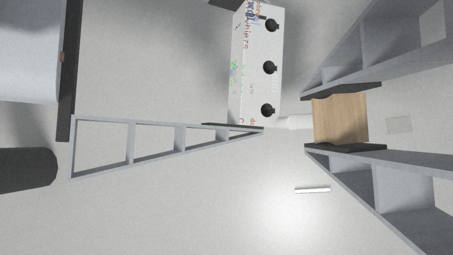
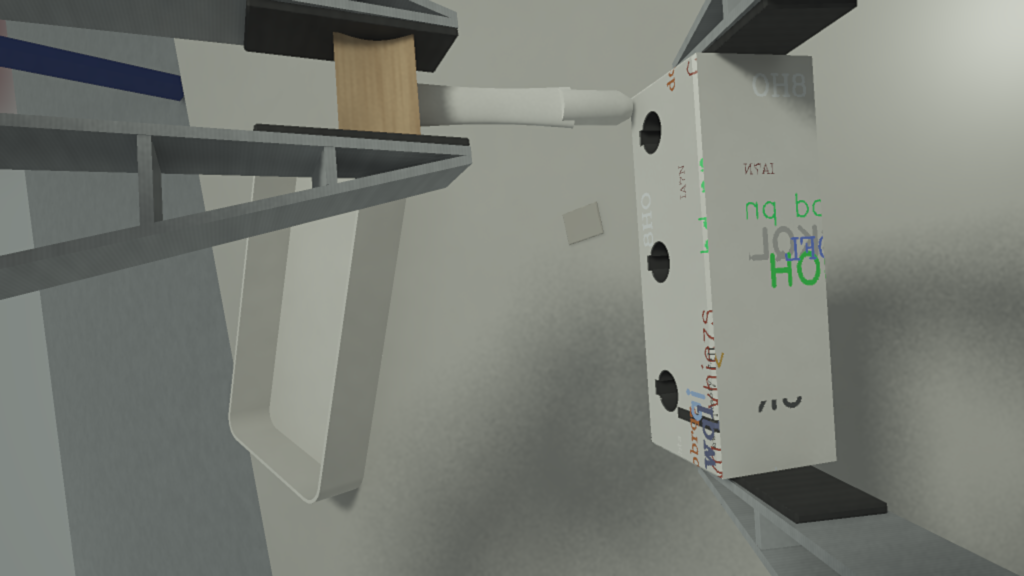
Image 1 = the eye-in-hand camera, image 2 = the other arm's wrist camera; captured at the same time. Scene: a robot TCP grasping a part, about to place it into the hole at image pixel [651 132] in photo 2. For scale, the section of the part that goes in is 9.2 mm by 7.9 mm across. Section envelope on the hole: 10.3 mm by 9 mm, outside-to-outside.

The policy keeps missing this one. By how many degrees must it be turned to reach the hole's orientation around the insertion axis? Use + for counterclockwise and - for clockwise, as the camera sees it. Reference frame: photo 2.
-8°

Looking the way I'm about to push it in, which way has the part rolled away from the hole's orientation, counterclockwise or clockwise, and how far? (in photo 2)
Counterclockwise, 8°.

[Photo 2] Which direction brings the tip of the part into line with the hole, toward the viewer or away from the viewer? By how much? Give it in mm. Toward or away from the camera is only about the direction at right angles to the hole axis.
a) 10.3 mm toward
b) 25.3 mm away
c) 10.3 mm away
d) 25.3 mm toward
a

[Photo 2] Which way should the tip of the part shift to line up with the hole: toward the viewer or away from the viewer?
toward

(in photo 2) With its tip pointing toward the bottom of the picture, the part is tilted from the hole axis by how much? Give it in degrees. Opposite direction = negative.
+1

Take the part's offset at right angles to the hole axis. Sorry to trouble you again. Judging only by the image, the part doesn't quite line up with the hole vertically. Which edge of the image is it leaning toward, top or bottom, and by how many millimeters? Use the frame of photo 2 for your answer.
Top, 5.4 mm

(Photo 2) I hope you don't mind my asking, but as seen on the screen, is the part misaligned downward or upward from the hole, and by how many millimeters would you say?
Upward, 5.4 mm
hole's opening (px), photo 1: (267, 110)
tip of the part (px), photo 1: (278, 122)
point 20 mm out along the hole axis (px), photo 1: (282, 107)
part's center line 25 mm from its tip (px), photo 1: (299, 121)
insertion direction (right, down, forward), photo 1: [-0.31, 0.02, 0.95]
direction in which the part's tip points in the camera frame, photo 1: [-0.30, 0.01, 0.95]
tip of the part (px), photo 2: (628, 108)
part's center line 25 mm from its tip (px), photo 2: (527, 106)
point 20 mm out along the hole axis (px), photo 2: (567, 133)
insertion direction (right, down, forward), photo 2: [0.97, -0.07, 0.24]
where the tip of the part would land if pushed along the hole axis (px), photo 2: (632, 108)
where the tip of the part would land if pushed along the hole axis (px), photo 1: (277, 122)

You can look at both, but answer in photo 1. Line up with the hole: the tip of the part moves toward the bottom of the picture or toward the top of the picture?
up

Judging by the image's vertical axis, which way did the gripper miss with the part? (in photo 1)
Down
